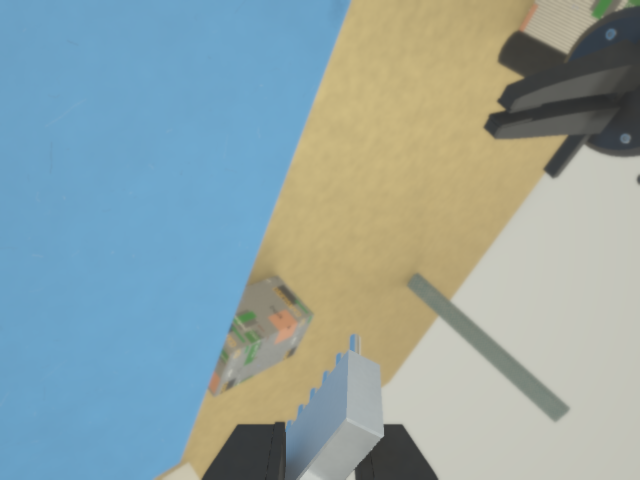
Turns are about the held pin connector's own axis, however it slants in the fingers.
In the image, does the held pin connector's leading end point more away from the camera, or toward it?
Away
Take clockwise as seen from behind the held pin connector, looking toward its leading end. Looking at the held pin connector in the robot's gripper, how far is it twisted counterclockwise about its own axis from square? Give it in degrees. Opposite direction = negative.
-29
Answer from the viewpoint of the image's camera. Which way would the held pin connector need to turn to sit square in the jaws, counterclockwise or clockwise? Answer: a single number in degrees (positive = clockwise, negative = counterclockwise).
-29
